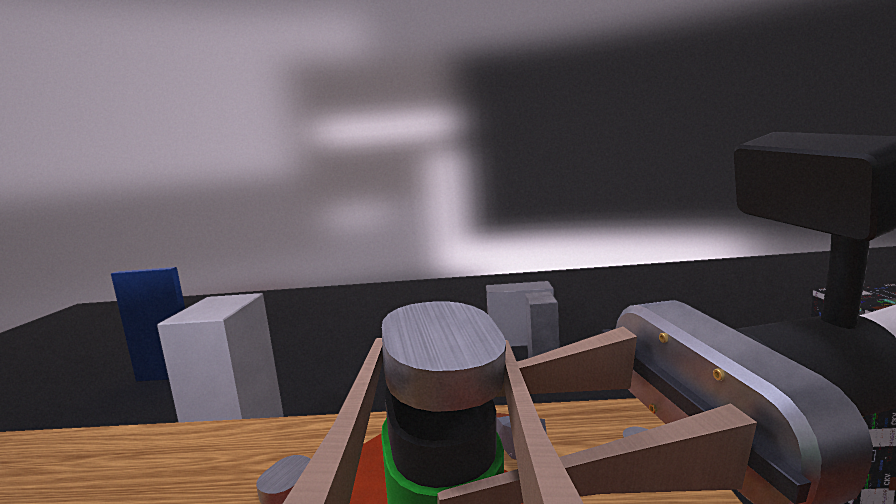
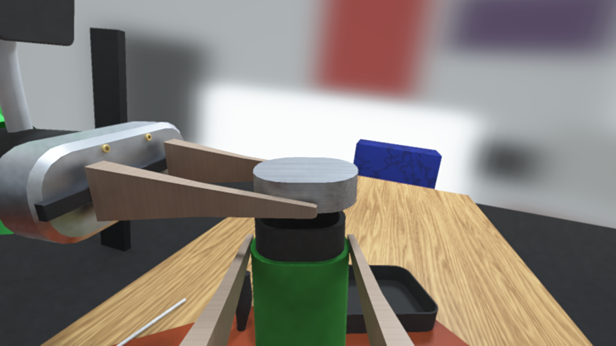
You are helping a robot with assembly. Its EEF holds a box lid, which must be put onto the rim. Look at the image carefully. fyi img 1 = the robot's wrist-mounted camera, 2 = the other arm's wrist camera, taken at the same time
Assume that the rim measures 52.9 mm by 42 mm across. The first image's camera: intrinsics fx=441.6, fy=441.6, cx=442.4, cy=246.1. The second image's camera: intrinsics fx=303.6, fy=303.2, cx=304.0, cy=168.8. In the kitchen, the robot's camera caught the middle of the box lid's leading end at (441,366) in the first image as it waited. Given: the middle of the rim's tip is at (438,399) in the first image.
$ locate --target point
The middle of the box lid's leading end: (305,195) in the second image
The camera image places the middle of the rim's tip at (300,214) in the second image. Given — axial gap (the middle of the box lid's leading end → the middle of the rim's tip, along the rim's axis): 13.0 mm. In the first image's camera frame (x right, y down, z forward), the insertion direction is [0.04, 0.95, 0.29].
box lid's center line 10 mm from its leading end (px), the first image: (441,344)
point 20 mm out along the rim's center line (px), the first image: (436,356)
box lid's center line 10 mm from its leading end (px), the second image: (305,178)
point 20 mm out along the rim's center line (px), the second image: (300,182)
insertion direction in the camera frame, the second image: [0.00, 0.97, 0.26]
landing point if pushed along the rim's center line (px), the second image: (305,216)
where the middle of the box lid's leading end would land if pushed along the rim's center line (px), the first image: (442,394)
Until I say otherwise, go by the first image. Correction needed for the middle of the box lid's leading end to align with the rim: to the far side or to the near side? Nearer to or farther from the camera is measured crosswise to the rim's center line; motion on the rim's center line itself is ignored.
near side
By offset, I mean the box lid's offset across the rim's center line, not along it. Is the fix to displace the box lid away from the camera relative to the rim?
No
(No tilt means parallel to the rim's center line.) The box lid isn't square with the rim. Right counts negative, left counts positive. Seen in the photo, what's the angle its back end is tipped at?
-3°
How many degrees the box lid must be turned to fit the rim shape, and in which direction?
2° counterclockwise
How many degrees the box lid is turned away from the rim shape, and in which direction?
2° clockwise
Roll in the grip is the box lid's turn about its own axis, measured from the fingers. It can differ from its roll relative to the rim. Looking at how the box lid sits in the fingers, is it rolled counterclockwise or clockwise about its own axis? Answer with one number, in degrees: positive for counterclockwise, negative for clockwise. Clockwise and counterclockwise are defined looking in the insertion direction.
13
